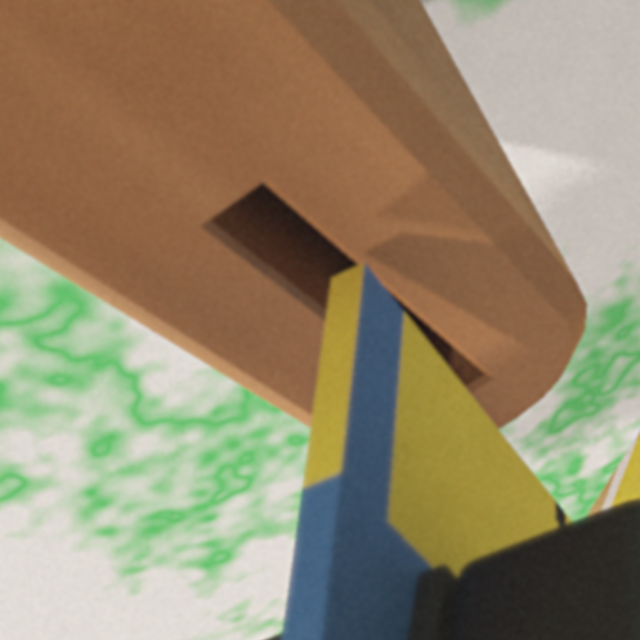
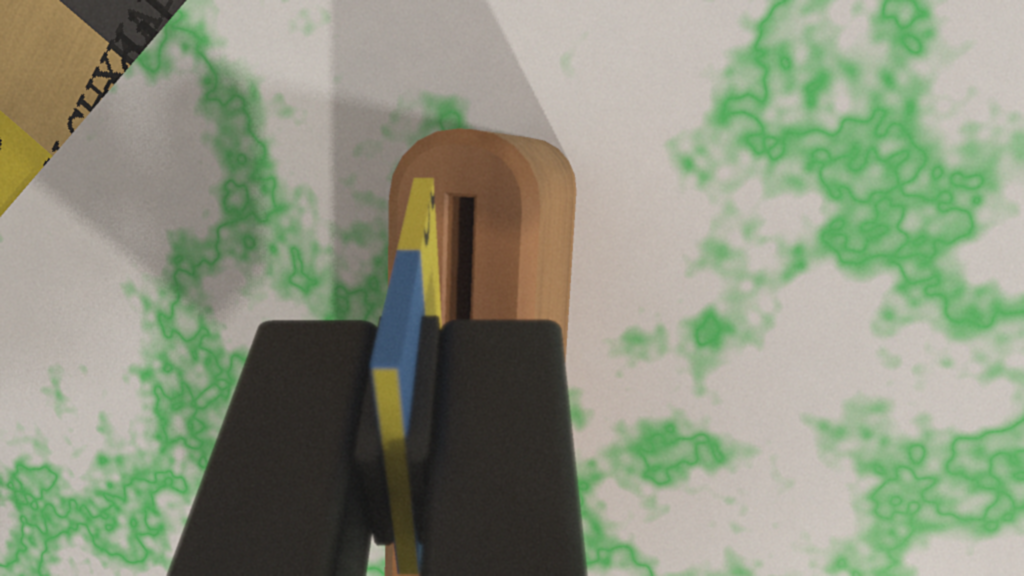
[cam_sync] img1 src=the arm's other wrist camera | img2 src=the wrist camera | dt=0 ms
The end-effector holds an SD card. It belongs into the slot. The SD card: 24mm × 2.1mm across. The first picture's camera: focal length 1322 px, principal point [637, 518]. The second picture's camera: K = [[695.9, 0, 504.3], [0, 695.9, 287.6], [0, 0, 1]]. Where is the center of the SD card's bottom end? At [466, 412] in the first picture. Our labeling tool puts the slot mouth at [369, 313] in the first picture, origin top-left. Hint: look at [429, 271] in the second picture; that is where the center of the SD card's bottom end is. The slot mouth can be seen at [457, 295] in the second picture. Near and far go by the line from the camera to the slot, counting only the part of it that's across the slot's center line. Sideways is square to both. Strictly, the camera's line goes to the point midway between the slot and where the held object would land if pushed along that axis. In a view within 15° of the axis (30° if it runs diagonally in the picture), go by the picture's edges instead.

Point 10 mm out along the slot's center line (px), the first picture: [431, 446]
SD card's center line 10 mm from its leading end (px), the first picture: [463, 538]
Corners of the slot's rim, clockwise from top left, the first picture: [211, 225], [265, 187], [487, 378], [446, 405]
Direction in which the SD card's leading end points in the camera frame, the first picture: [-0.07, -0.74, 0.67]
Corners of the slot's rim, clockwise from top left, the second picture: [447, 195], [473, 197], [467, 391], [442, 388]
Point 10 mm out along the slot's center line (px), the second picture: [433, 312]
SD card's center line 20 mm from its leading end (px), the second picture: [413, 383]
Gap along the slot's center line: 7 mm
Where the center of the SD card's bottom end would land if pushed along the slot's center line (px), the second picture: [446, 262]
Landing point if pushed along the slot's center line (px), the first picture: [425, 327]
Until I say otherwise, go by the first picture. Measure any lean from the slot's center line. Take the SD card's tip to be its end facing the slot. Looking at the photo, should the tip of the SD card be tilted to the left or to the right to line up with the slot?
To the left.
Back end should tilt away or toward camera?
away
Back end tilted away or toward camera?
toward
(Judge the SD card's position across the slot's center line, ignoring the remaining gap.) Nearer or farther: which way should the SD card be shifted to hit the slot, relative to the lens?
Nearer
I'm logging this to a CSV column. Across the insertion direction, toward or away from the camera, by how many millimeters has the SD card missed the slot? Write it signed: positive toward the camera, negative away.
-4
